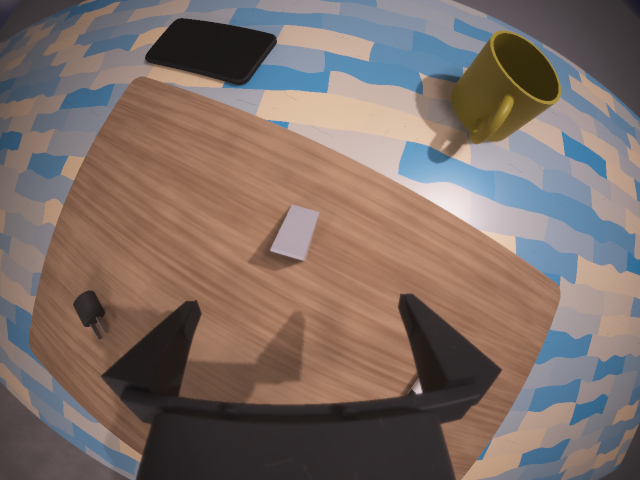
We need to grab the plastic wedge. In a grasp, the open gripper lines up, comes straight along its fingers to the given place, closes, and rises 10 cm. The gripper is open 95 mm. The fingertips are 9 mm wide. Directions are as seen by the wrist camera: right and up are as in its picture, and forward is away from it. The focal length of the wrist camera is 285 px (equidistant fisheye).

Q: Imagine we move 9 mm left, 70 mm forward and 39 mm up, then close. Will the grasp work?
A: No.

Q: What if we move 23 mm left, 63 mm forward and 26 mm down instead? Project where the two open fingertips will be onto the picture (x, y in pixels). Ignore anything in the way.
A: [207, 320] and [339, 318]

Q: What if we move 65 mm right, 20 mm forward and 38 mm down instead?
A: [332, 366] and [484, 346]
